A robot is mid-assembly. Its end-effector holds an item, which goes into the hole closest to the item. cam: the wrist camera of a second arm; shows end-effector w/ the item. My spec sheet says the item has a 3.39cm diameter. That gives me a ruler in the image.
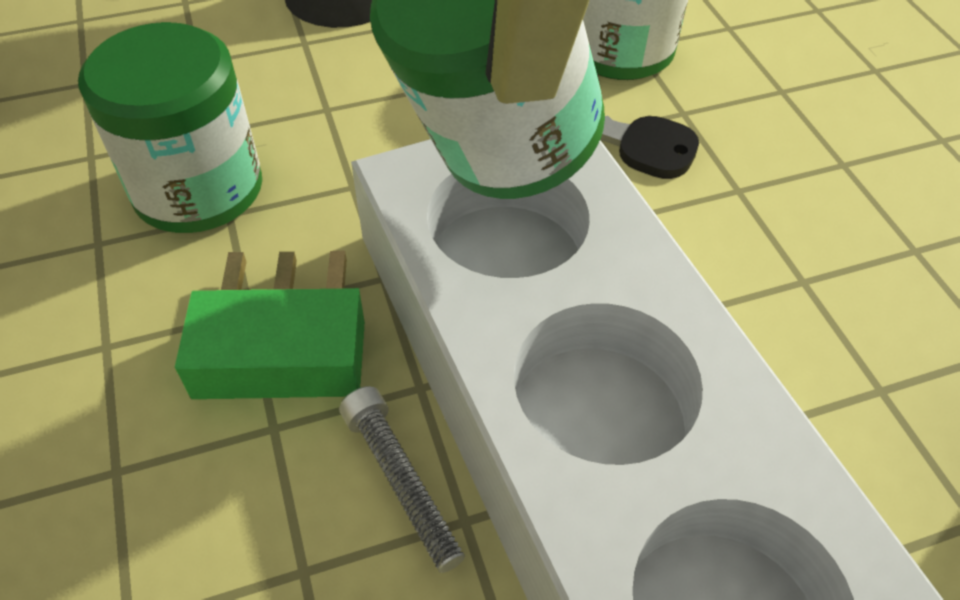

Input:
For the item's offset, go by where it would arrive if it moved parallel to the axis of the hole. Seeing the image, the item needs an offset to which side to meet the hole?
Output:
The left

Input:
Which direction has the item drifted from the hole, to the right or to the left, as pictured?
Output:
It has drifted to the right.

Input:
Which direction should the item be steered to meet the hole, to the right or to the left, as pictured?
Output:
It should be steered to the left.

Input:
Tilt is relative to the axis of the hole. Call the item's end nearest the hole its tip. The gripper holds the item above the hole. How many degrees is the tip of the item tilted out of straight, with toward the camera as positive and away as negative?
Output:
-12.0°

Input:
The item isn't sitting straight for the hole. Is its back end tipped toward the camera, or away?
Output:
Toward

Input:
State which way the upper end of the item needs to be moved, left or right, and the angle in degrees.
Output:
Right, 16.3 degrees

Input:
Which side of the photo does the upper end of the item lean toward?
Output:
The left.

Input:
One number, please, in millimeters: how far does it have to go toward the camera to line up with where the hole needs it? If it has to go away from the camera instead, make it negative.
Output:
+6 mm

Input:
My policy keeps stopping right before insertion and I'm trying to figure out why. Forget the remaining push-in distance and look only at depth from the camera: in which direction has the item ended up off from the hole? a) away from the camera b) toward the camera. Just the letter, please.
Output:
a
